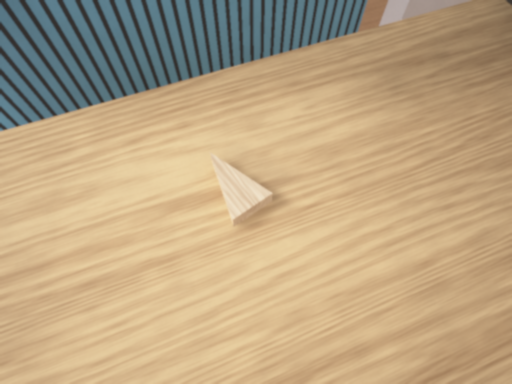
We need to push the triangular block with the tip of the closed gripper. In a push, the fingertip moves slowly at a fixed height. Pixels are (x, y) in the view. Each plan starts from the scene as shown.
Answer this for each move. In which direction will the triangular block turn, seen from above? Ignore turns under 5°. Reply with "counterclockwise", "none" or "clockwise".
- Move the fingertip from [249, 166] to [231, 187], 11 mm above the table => counterclockwise
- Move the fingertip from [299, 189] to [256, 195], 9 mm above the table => clockwise
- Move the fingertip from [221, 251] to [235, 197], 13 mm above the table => counterclockwise
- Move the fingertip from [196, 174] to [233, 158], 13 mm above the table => clockwise
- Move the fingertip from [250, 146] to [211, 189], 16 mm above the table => counterclockwise
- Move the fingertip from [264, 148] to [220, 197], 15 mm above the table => counterclockwise
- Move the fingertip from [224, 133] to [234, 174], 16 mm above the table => counterclockwise
